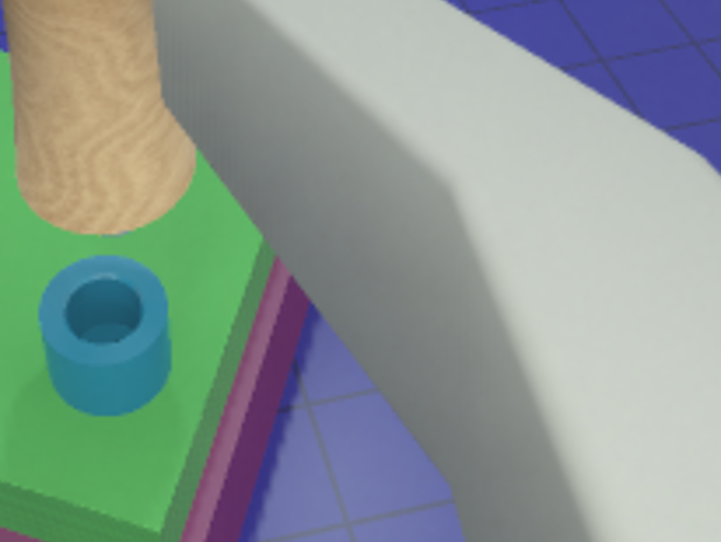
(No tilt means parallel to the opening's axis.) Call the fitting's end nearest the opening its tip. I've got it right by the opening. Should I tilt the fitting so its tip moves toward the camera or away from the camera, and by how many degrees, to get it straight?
Tip toward the camera, 2°
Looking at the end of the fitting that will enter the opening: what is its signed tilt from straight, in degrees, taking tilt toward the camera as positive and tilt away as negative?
-2°
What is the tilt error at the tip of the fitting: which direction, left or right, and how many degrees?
Right, 2°
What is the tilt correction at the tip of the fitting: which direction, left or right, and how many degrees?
Left, 2°
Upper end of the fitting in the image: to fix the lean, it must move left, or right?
right
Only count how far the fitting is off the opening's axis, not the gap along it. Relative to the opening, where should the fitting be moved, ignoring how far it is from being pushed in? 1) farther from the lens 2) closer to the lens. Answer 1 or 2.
2
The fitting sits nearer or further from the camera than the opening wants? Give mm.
Further, 7 mm.
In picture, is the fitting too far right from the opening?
Yes
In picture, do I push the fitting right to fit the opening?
No
